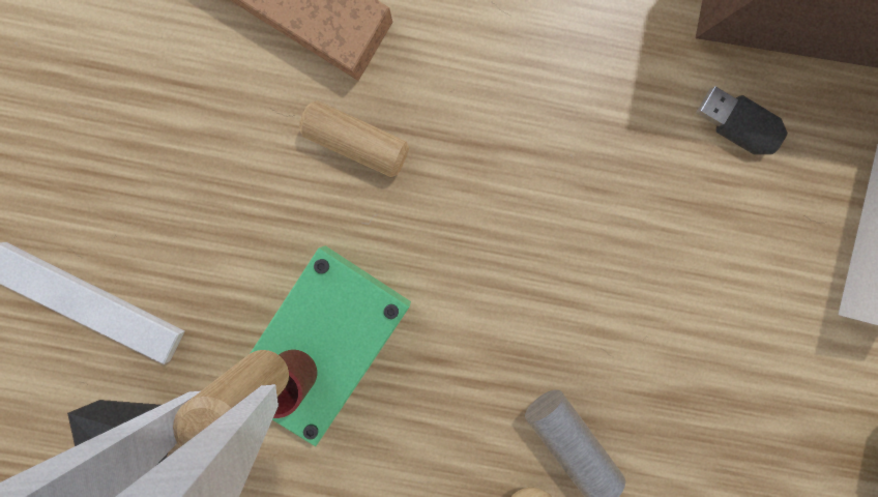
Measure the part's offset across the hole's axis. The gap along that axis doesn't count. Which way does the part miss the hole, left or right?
right

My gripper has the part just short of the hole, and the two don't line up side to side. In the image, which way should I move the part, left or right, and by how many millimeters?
Left, 4.0 mm

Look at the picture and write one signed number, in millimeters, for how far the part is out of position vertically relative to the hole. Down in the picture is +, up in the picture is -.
-15.0 mm

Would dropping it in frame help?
Yes

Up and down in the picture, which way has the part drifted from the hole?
Up
